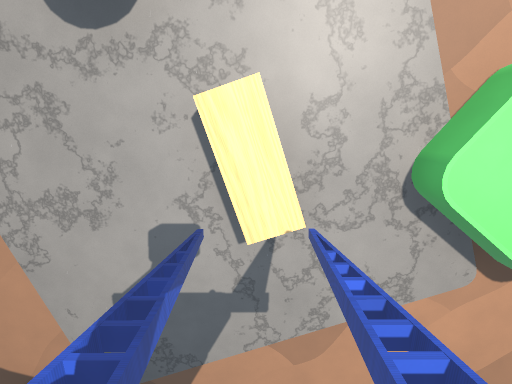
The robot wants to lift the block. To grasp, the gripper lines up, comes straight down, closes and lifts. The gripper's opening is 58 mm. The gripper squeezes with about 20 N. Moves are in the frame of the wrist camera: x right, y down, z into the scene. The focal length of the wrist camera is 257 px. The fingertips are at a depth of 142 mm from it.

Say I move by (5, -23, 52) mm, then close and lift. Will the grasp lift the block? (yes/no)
yes
